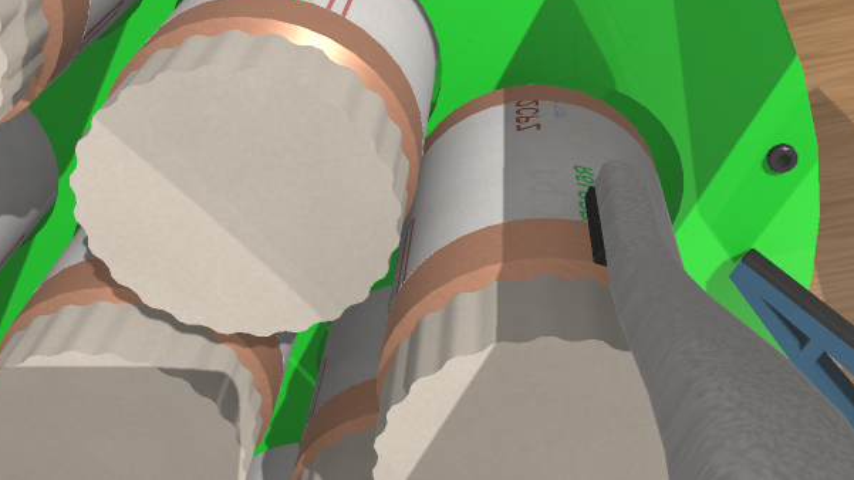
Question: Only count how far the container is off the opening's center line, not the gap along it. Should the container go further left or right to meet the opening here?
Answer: right
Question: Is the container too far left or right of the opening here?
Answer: left
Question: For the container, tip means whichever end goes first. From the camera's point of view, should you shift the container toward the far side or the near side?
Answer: The far side
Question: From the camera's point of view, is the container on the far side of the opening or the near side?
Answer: The near side
